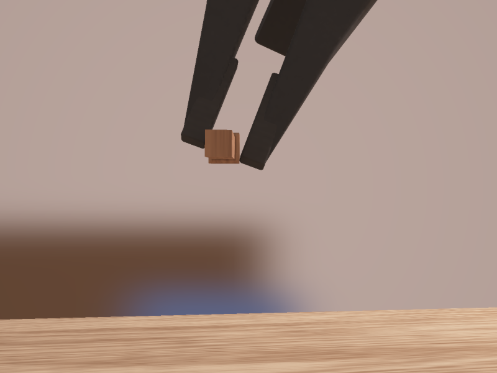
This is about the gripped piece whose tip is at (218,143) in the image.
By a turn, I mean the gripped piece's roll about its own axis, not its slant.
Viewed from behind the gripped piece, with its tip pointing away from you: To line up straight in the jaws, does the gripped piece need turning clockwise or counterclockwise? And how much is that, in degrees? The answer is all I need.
Counterclockwise, 20°
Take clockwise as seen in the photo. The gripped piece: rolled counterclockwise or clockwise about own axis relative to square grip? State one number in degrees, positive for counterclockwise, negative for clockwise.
20
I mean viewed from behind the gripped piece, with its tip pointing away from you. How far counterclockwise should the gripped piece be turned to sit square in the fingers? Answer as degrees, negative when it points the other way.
20
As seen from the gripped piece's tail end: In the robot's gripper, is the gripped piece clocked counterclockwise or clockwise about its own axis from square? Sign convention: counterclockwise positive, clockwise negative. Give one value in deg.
-20
